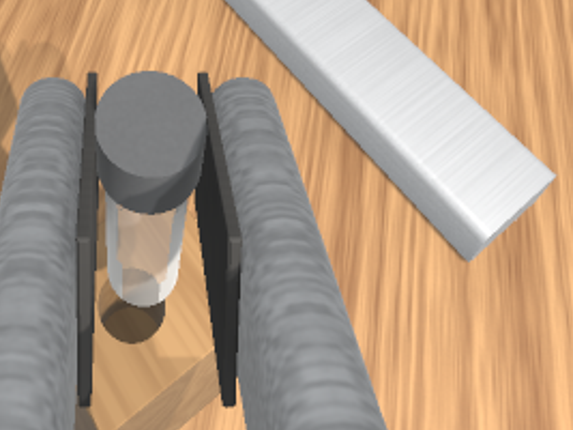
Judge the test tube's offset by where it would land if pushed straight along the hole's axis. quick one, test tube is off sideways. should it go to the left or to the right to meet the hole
to the left

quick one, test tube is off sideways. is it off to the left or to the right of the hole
to the right
